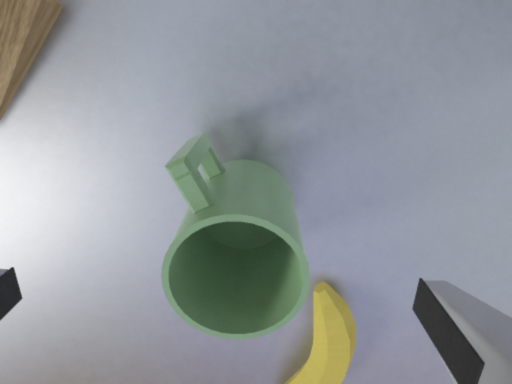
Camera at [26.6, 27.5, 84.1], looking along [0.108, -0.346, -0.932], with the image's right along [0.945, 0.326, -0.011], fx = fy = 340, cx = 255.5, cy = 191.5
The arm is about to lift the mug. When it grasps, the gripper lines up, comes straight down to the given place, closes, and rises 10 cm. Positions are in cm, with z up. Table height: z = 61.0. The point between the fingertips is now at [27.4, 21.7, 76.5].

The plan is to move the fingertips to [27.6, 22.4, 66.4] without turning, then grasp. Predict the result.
It's held firmly, and lifts cleanly.
